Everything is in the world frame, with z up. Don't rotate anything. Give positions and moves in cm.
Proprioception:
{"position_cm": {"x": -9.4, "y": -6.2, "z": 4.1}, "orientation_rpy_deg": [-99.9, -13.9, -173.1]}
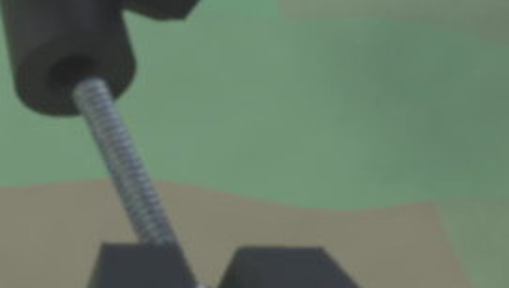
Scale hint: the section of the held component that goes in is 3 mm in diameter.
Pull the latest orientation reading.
[-99.9, -13.9, -173.1]
